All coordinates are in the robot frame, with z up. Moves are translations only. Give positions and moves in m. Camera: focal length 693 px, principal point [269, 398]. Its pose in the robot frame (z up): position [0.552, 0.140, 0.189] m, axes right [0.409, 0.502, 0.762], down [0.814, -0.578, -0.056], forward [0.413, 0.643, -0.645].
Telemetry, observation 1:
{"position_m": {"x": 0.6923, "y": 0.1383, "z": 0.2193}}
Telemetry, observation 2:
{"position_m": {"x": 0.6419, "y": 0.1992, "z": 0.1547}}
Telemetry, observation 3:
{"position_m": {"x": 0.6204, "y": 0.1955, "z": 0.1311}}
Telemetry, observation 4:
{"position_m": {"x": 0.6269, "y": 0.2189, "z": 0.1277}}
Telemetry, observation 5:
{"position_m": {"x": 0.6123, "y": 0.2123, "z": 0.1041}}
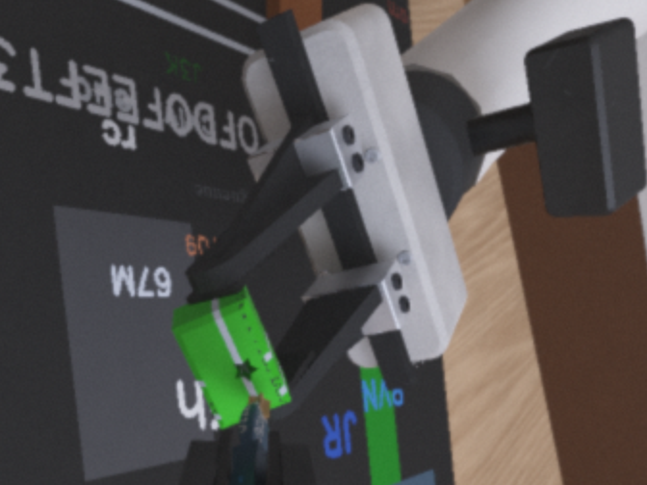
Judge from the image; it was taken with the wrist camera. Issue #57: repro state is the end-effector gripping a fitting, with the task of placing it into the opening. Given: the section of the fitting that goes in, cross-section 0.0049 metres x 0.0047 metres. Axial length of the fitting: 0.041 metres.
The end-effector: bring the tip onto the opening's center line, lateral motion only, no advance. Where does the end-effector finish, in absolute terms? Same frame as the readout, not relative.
{"x": 0.6057, "y": 0.2123, "z": 0.1040}
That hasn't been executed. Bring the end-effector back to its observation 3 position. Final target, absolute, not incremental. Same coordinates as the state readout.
{"x": 0.6204, "y": 0.1955, "z": 0.1311}
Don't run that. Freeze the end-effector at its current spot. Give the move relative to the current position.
{"x": 0.0000, "y": 0.0000, "z": 0.0000}
